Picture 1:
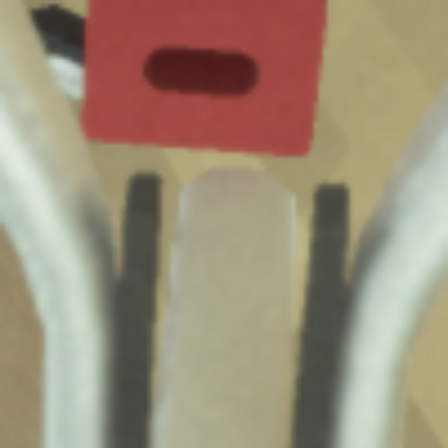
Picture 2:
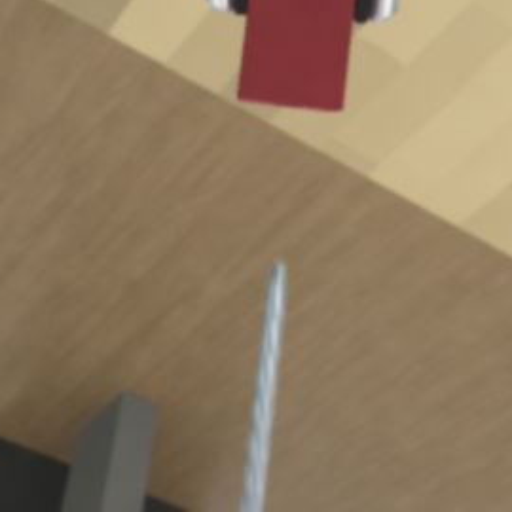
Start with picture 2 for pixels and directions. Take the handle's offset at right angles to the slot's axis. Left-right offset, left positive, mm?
-2 mm
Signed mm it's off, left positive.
-2 mm
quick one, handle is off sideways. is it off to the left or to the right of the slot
to the right
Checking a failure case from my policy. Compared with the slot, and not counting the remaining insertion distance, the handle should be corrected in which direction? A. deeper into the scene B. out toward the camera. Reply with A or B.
B
